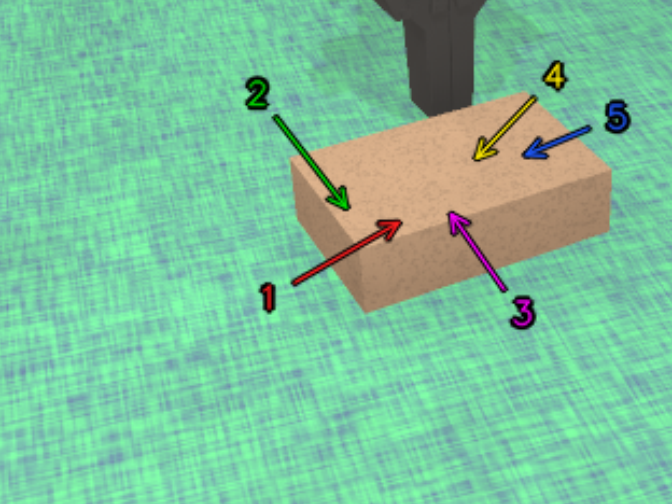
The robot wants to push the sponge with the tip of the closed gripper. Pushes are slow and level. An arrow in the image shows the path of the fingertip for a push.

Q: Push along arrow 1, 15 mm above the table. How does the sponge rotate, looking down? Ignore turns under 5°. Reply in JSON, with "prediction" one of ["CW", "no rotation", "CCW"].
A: {"prediction": "no rotation"}
